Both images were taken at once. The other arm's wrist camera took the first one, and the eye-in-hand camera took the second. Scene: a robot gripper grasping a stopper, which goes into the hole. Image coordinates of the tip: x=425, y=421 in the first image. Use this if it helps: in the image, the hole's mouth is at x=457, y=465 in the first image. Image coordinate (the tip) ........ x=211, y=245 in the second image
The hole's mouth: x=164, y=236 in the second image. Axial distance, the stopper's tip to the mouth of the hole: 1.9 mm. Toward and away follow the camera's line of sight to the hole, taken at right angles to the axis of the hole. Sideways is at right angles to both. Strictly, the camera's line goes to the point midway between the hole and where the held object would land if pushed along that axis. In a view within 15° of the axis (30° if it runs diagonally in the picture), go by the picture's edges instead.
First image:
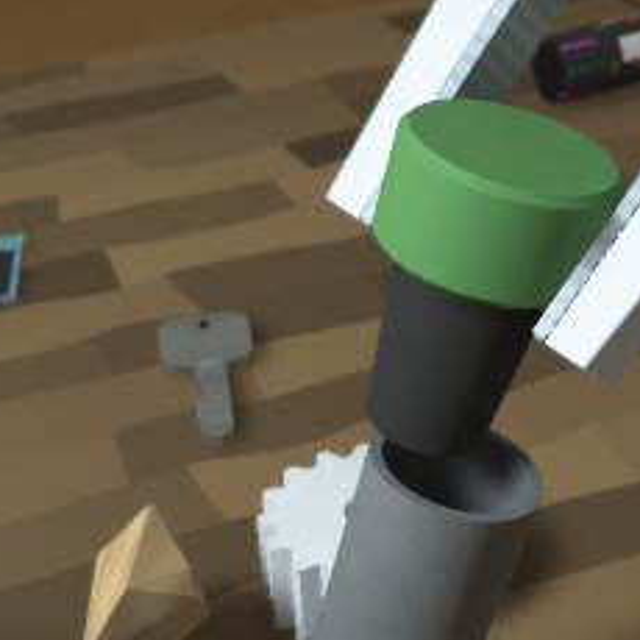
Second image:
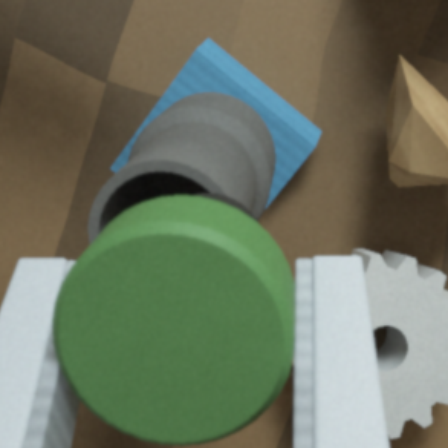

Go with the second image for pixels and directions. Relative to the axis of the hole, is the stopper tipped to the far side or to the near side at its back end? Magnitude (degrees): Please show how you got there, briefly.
Tip at x=211, y=245
30 mm back along its center line: x=180, y=323
If it were straight, that would be at x=180, y=323
The difference has a component of 0.0 px to the far side
At about 8.37 px/mm, that's 0.0 / 8.37 = 0.0 mm
Its back end leans asin(0.0 / 30) = 0° that way
=> 0°
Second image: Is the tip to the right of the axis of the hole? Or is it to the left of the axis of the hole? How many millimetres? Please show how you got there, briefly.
Tip at x=211, y=245, hole at x=164, y=236
Gap along the axis ≈ 1.9 mm
Pushed straight in, it lands at x=212, y=241
Its miss has a component of 45.5 px right
Scale that way ≈ 6.97 px/mm
Offset = 45.5 / 6.97 = 6.5 mm
=> 6.5 mm right
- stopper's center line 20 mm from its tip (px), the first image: x=471, y=275
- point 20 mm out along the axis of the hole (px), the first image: x=506, y=321
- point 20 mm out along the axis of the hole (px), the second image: x=137, y=281
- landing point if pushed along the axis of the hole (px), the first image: x=421, y=433
